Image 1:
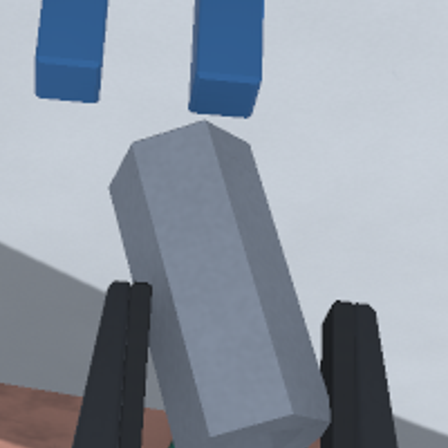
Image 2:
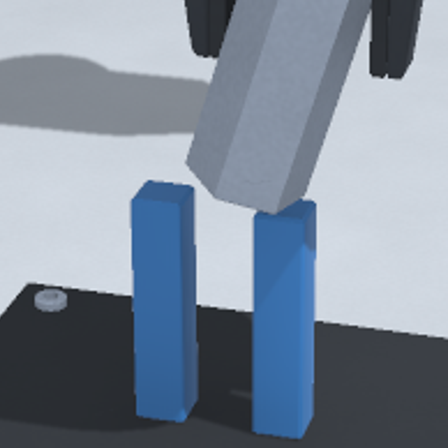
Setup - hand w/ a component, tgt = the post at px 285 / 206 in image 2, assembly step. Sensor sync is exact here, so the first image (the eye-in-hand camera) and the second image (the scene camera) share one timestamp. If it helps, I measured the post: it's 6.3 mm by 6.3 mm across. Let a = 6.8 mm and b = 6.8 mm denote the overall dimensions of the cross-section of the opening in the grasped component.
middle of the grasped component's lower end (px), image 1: (177, 163)
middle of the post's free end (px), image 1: (224, 98)
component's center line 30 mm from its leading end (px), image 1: (257, 444)
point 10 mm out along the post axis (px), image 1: (220, 187)
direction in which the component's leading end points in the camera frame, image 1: [-0.22, -0.91, 0.35]
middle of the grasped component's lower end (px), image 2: (244, 181)
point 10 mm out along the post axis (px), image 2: (286, 129)
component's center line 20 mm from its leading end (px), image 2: (294, 30)
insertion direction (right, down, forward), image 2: [-0.04, 0.87, 0.49]
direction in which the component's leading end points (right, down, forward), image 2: [-0.32, 0.80, 0.51]
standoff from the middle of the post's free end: 4.7 mm
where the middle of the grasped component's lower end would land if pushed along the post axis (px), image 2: (244, 218)
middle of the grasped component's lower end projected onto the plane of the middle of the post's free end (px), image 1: (180, 122)
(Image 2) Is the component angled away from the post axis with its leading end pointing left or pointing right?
left
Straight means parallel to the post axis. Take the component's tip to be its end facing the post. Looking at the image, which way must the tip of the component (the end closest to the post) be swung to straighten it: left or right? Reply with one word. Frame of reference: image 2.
right
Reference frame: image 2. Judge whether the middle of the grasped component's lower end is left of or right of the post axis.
left
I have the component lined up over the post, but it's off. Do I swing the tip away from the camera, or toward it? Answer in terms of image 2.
Toward the camera.
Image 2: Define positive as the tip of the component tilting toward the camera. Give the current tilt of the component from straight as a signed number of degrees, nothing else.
-4
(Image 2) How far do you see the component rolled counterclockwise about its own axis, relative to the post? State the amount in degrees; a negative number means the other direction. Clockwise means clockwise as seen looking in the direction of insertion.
-15
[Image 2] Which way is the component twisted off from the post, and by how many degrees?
Clockwise, 15°
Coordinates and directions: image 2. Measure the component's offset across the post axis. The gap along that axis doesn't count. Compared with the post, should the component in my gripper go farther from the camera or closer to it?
It should go farther from the camera.
